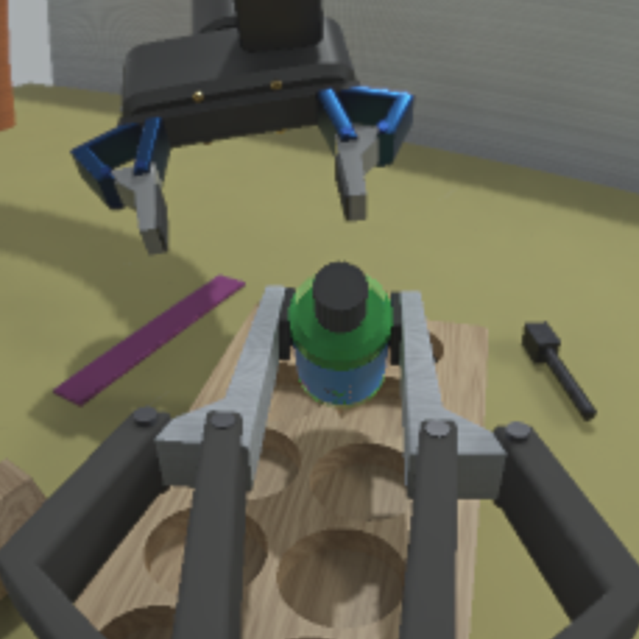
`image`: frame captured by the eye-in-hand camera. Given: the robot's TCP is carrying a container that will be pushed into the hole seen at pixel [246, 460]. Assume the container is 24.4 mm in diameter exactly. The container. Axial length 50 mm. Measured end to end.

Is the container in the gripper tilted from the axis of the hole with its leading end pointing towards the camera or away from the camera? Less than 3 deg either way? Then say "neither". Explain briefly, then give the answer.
If it were straight, the container would be seen about 55° from end-on
It's seen about 21° from end-on
Its tail end leans 55 - 21 = 34° towards the camera, so its leading end points away from the camera
So: Away
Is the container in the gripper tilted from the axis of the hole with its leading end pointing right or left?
Right
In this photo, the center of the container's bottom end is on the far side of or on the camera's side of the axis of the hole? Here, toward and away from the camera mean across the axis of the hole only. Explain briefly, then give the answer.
Leading end at (341, 370), hole at (246, 460)
Gap along the axis ≈ 17.0 mm
Pushed straight in, it lands at (340, 417)
Its miss has a component of 41.0 px away from the camera
Scale that way ≈ 2.27 px/mm
Offset = 41.0 / 2.27 = 18.1 mm
So: Far side
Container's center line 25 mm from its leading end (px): (340, 333)
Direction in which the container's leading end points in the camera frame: [-0.04, 0.48, 0.88]
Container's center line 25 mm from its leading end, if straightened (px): (342, 291)
